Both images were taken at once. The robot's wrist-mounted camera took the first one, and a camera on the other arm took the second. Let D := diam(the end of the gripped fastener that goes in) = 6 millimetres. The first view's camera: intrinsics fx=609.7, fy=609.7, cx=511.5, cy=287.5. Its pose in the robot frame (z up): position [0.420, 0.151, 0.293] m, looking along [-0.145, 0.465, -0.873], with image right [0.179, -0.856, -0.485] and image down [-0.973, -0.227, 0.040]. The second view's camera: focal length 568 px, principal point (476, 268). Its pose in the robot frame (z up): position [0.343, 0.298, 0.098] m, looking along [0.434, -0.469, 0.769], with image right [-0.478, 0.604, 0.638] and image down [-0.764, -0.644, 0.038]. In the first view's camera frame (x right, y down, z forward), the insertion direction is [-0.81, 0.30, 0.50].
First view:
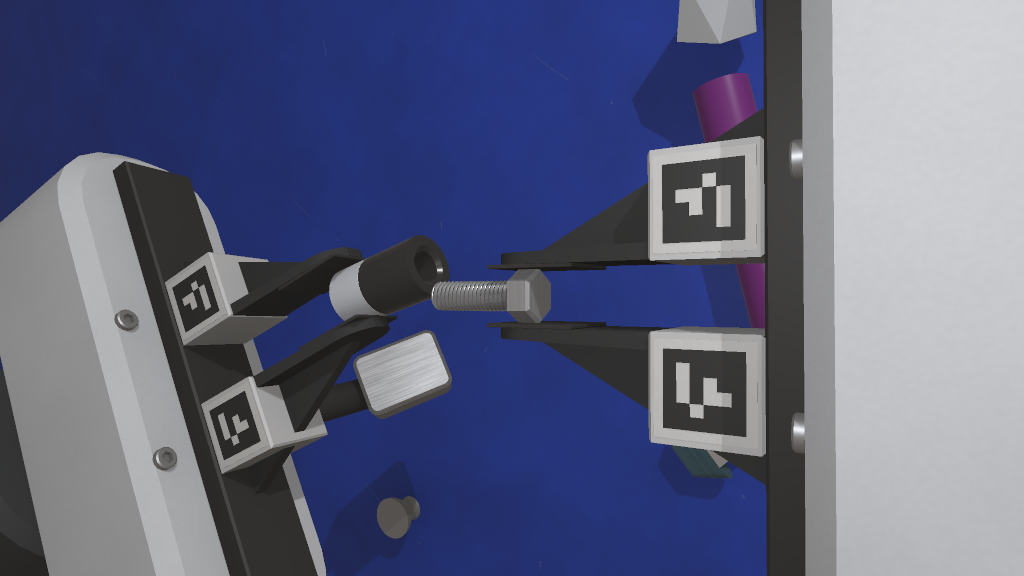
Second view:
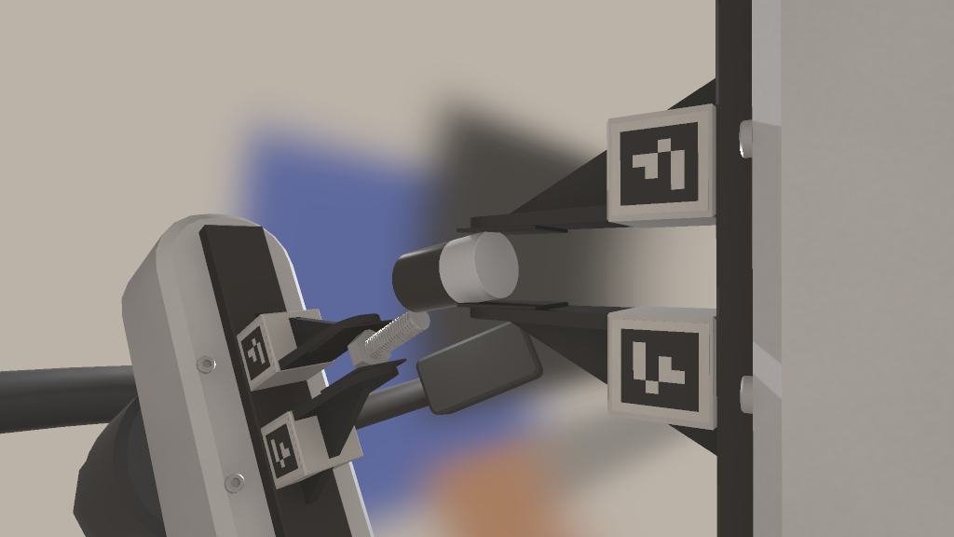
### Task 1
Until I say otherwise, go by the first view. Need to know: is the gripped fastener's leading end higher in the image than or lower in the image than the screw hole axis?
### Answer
lower
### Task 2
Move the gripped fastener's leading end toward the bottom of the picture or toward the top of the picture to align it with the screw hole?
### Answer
up
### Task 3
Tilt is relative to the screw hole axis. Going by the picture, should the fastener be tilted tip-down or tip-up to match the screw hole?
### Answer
tip-down
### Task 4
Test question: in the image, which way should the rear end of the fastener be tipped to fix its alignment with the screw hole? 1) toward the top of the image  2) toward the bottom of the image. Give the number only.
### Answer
1
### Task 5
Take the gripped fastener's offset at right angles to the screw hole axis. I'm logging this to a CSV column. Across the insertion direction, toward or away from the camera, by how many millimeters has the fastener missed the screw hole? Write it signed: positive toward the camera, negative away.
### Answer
5.0
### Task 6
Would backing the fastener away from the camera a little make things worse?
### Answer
No
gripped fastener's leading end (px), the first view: (439, 296)
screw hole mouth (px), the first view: (428, 265)
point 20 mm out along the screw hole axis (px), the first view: (504, 232)
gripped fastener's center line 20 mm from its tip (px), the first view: (523, 296)
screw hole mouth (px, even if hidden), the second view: (415, 282)
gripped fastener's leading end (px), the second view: (420, 317)
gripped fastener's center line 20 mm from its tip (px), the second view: (372, 349)
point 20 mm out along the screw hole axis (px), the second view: (361, 294)
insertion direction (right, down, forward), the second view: [0.74, -0.17, -0.65]
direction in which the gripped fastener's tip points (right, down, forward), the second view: [0.67, -0.45, -0.59]
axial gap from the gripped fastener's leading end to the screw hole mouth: 3.3 mm
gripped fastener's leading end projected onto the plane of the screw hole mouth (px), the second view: (430, 316)
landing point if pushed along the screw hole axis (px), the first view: (427, 300)
